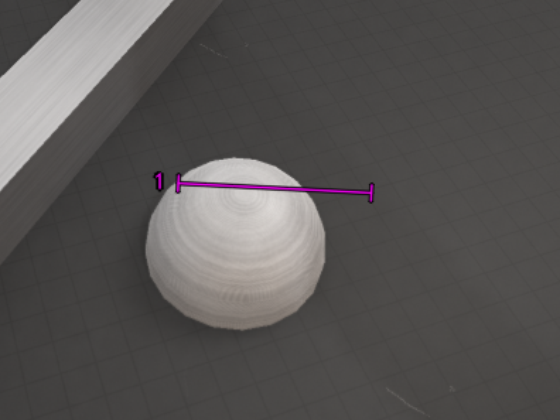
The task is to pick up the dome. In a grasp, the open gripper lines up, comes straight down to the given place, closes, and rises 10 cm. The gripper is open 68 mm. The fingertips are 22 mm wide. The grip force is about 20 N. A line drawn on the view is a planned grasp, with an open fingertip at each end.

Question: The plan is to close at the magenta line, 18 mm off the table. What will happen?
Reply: A finger hits the dome on the way in.
